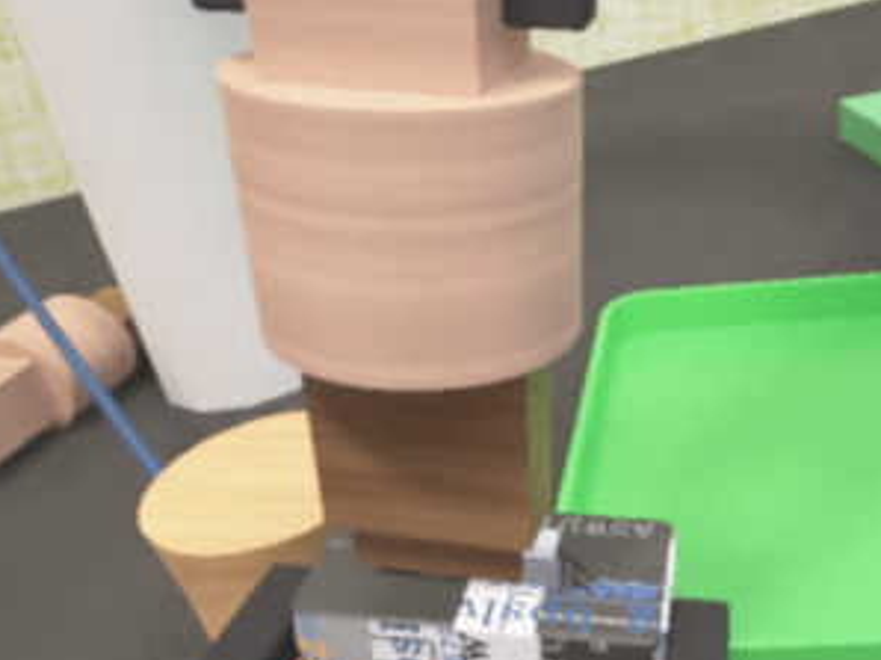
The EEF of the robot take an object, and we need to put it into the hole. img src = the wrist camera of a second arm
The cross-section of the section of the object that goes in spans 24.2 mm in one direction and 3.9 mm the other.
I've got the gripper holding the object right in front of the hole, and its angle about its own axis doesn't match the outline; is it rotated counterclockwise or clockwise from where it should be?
It's rotated 4° clockwise from where it should be.

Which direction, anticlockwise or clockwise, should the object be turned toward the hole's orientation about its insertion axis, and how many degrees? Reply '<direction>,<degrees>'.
anticlockwise,4

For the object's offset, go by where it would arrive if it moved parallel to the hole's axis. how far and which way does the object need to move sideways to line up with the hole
7.5 mm right

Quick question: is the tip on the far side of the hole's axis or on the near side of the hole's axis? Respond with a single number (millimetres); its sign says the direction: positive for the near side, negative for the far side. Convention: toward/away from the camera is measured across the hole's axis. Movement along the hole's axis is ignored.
2.9
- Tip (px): (444, 565)
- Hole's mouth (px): (497, 562)
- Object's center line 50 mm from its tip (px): (416, 232)
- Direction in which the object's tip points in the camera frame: [-0.04, 0.86, 0.50]
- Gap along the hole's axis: 2.7 mm
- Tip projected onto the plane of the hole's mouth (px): (445, 580)
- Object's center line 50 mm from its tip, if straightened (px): (416, 232)
